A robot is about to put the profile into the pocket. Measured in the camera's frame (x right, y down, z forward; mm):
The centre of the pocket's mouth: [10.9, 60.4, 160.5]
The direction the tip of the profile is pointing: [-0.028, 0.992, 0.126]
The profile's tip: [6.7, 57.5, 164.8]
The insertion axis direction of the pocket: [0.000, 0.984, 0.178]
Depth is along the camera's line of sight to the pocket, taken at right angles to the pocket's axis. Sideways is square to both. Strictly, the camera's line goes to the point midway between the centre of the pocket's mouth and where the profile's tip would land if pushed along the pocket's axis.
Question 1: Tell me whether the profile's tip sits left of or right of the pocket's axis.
Left
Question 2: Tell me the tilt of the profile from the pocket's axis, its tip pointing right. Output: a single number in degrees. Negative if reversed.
-1
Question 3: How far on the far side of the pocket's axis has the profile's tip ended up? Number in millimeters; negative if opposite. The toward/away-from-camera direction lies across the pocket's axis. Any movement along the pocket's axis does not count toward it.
4.5
